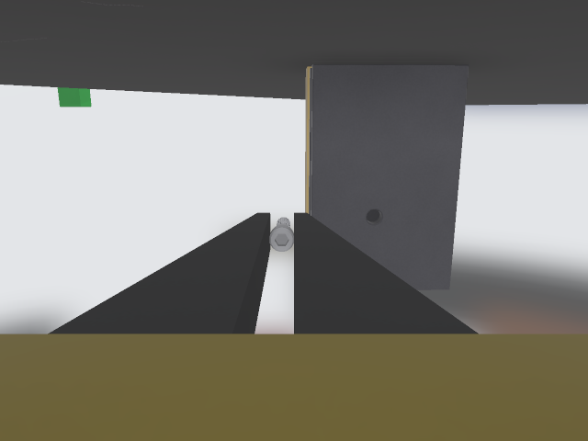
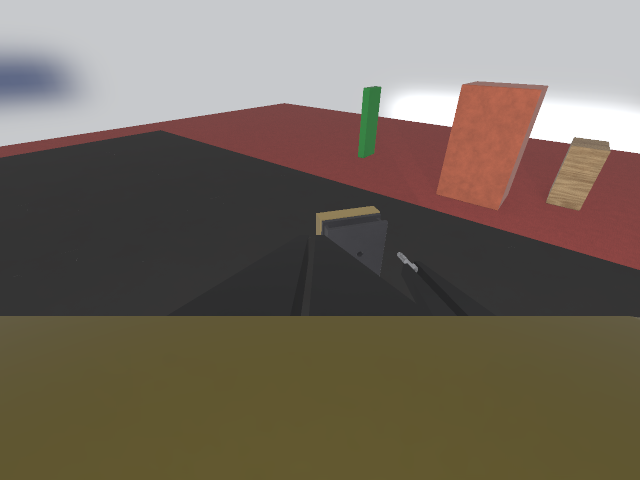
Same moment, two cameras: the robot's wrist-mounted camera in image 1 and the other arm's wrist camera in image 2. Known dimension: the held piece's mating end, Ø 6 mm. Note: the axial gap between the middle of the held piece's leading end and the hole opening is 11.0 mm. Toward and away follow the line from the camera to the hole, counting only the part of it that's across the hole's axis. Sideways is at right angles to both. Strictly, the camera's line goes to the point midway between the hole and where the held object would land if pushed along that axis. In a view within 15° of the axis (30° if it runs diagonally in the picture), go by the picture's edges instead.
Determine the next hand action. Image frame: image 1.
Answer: Shift the held piece 41.9 mm to the right. Then push it straight in.
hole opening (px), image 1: [374, 217]
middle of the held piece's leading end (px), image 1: [283, 223]
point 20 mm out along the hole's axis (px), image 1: [383, 227]
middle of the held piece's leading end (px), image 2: [399, 253]
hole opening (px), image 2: [360, 254]
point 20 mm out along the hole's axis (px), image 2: [367, 265]
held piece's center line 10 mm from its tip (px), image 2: [403, 259]
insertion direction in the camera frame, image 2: [-0.30, -0.51, 0.81]
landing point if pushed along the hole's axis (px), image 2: [394, 248]
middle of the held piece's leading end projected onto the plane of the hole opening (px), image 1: [283, 217]
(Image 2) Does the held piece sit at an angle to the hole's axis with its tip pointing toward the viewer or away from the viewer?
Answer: toward
